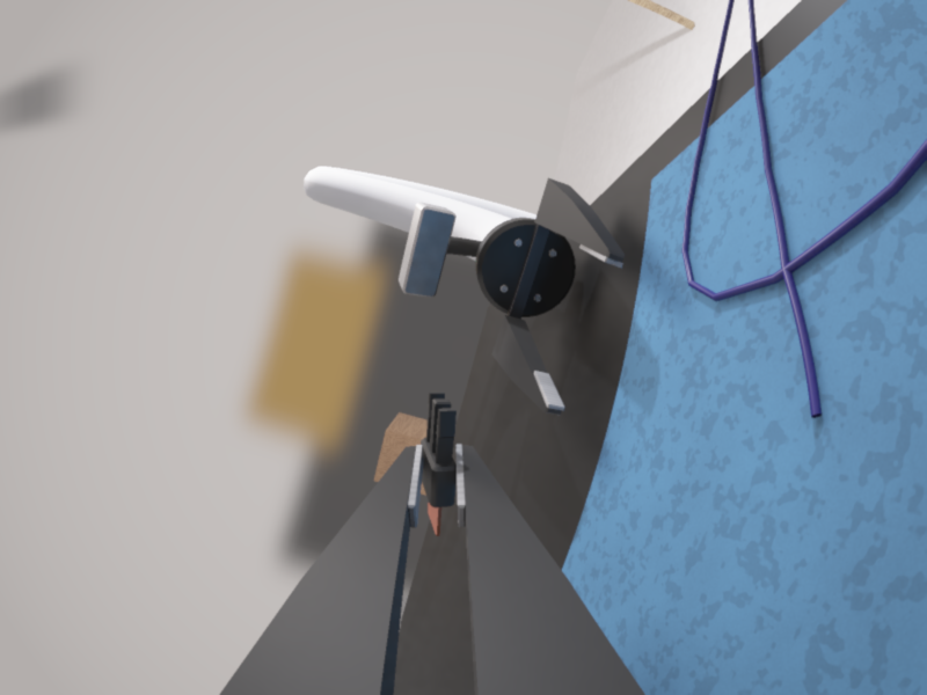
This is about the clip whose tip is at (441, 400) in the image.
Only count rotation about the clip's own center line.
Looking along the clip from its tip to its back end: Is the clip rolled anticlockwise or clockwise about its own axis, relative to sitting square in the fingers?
Anticlockwise
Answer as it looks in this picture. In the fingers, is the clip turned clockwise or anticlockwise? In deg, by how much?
Anticlockwise, 14 degrees
